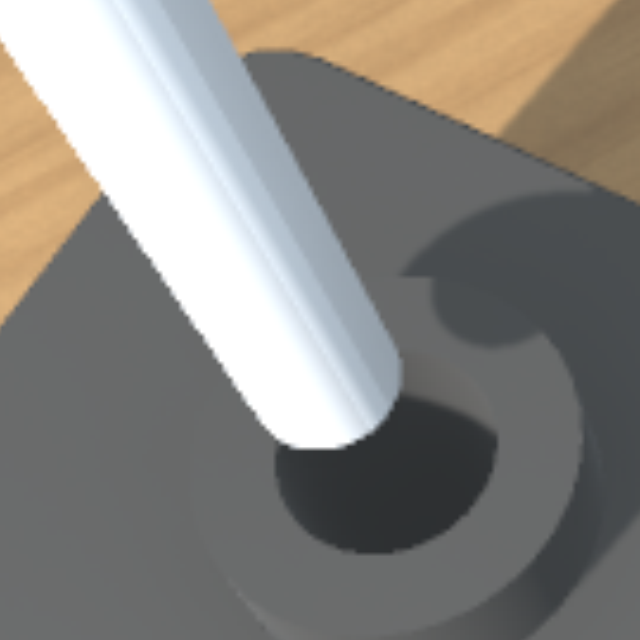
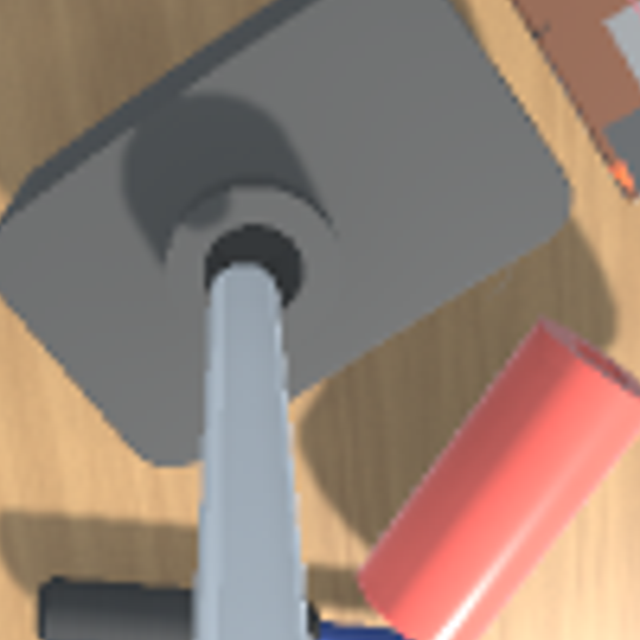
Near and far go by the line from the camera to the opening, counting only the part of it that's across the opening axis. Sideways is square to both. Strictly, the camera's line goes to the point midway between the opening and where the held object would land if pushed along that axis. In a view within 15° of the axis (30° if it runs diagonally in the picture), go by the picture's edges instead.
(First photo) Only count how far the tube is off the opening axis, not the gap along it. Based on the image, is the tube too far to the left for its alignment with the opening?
Yes
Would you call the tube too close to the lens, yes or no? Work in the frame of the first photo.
No
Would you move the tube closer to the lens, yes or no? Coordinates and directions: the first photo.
Yes
